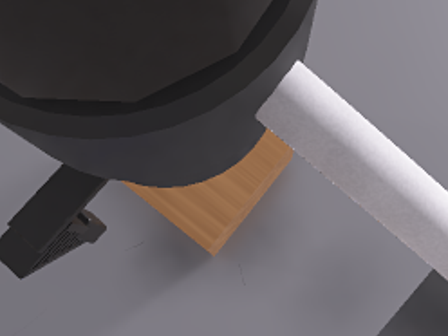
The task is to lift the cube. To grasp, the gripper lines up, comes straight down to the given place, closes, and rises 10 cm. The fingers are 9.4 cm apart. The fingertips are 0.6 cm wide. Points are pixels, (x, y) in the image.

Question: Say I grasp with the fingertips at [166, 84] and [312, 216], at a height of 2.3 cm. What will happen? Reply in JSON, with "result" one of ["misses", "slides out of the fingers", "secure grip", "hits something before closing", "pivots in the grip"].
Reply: {"result": "secure grip"}
